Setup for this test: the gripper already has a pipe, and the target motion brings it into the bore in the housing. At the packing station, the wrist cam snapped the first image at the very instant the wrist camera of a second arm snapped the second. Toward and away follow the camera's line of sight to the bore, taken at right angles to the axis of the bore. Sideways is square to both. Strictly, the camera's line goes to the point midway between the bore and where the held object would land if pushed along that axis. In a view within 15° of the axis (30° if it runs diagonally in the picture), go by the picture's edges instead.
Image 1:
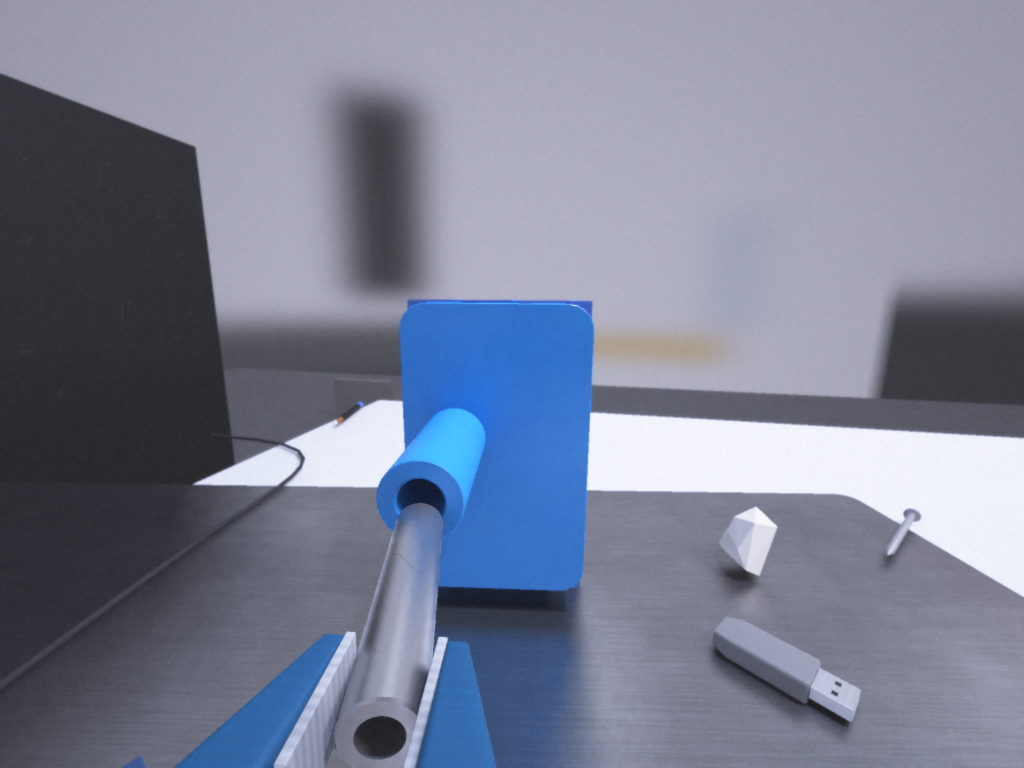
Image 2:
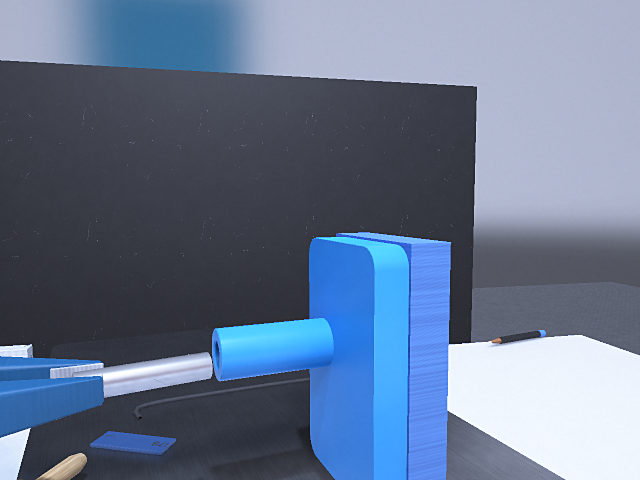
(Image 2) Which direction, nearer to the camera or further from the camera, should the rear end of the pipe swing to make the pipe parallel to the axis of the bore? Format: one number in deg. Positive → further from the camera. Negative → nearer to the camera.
9

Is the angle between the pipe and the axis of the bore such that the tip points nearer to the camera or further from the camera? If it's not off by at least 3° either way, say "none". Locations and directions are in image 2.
Further

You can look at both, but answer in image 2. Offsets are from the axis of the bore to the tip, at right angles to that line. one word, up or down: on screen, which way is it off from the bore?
down

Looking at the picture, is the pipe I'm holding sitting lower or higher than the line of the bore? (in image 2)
lower

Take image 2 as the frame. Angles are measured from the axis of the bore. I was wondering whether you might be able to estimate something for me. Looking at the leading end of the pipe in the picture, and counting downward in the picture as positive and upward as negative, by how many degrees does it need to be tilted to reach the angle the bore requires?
+2°

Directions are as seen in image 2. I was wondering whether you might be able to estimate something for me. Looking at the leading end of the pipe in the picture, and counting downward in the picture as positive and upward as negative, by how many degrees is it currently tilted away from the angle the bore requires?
-2°
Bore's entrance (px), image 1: [420, 502]
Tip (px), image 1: [419, 524]
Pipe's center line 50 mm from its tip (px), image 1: [390, 683]
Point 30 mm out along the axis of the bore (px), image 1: [384, 568]
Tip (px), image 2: [208, 365]
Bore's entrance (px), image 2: [216, 354]
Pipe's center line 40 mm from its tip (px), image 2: [120, 379]
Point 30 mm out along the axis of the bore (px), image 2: [151, 362]
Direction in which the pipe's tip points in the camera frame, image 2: [0.85, -0.04, 0.53]
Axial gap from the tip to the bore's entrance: 4 mm
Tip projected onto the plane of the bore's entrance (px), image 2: [217, 364]
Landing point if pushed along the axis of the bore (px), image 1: [423, 516]

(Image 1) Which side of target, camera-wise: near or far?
Far.

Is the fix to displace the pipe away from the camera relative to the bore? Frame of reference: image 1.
No

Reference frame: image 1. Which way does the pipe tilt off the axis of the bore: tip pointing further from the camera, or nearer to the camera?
Further
